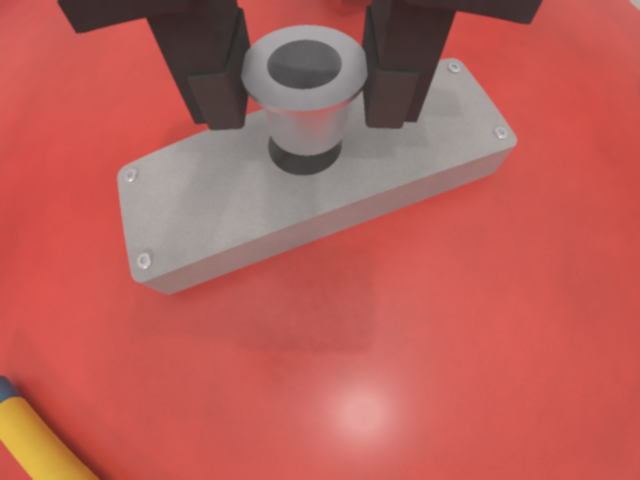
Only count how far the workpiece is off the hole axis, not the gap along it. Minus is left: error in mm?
1.4 mm
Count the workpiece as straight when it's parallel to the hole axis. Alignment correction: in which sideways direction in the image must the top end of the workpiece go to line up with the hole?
Left
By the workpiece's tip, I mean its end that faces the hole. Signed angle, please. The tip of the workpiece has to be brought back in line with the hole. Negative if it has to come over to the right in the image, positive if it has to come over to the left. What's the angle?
-2.3°
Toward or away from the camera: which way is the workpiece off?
Away from the camera
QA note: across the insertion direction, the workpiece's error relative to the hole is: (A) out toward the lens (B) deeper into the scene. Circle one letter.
B
